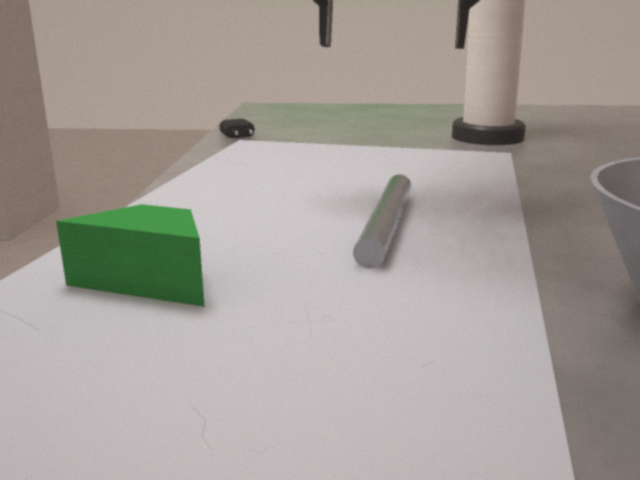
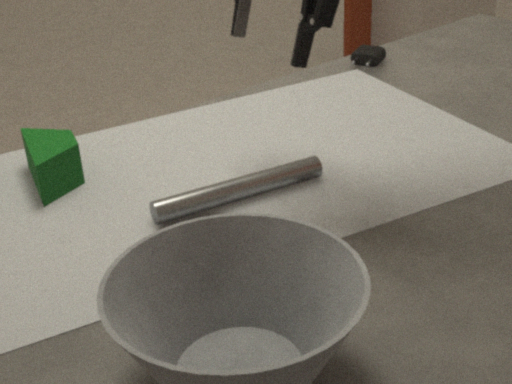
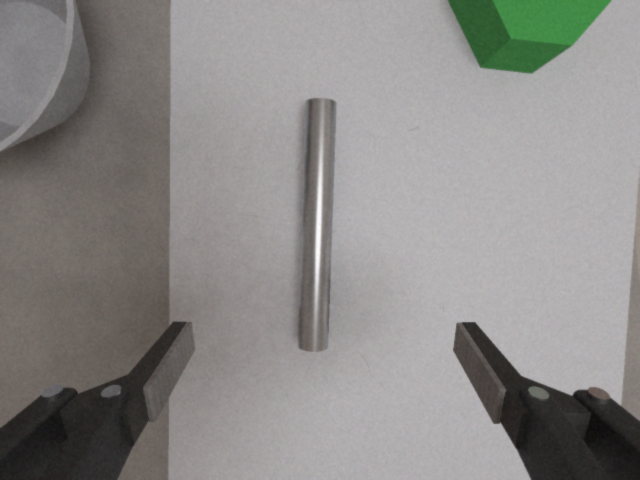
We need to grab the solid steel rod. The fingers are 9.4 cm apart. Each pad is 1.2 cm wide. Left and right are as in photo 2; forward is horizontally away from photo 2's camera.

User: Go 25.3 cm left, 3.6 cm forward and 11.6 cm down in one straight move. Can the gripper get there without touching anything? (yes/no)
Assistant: no
